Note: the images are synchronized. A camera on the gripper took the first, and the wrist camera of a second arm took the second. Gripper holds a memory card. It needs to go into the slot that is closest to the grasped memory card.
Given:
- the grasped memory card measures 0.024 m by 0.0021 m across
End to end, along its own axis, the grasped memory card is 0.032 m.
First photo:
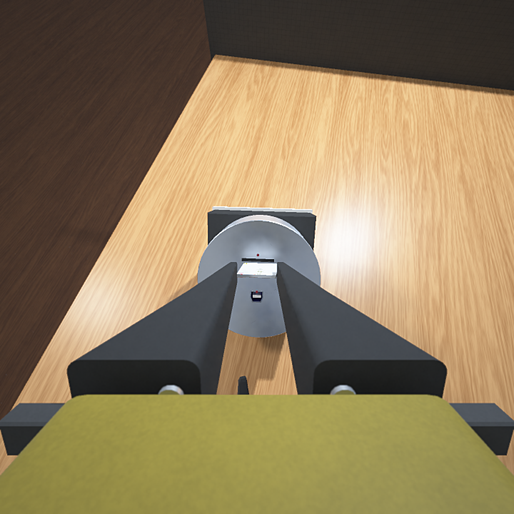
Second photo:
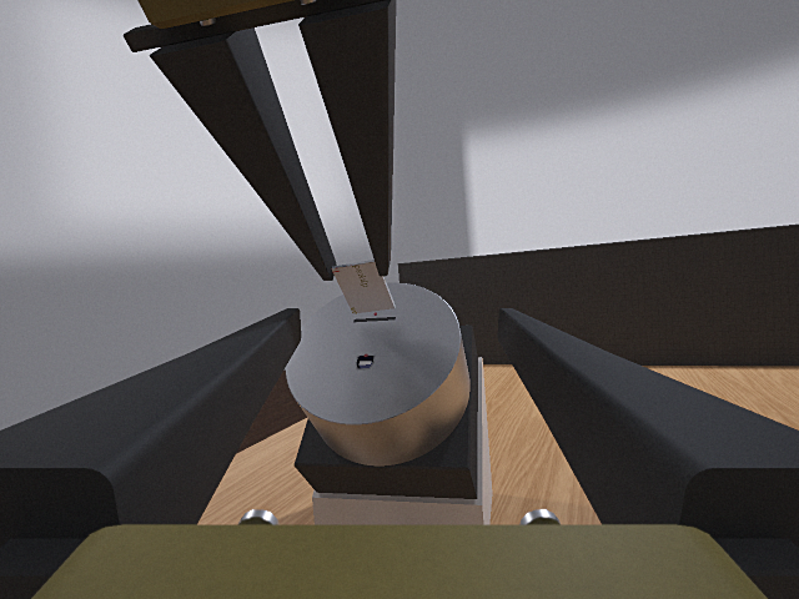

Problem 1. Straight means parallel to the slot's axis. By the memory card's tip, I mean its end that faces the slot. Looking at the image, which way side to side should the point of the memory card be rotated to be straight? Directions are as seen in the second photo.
Left
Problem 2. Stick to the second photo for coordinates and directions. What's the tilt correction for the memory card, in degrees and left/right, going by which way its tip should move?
2° left
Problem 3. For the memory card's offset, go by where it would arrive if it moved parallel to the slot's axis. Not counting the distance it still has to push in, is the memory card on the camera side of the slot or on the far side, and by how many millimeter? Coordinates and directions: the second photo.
On the camera side, 1.9 mm.
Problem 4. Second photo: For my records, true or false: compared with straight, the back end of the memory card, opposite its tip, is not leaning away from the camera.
False
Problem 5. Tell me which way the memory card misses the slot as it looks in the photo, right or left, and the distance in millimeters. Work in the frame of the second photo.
Right, 1.7 millimeters
